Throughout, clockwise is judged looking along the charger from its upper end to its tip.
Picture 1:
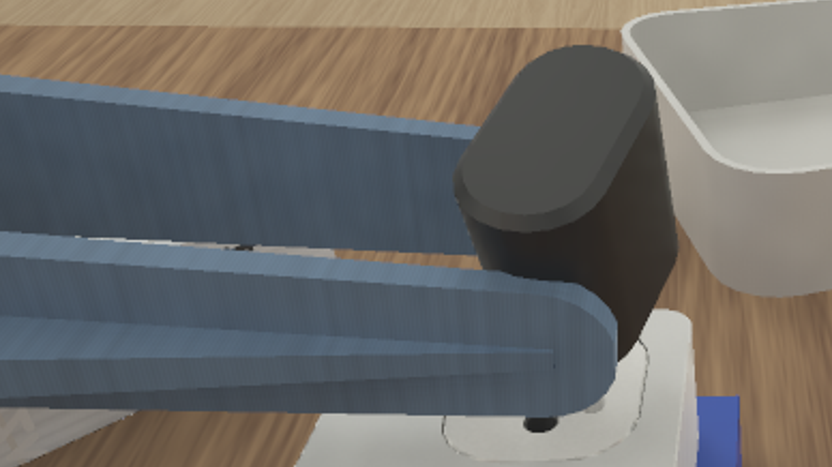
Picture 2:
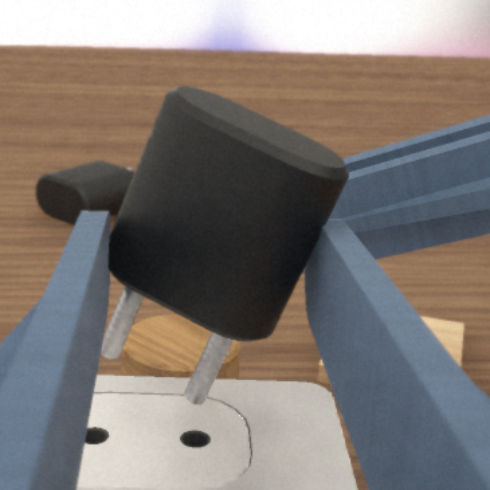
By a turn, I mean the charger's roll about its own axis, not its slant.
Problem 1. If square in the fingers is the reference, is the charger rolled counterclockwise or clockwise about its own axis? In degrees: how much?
Clockwise, 20°
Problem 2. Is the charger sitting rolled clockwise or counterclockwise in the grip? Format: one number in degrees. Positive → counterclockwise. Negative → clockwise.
-20
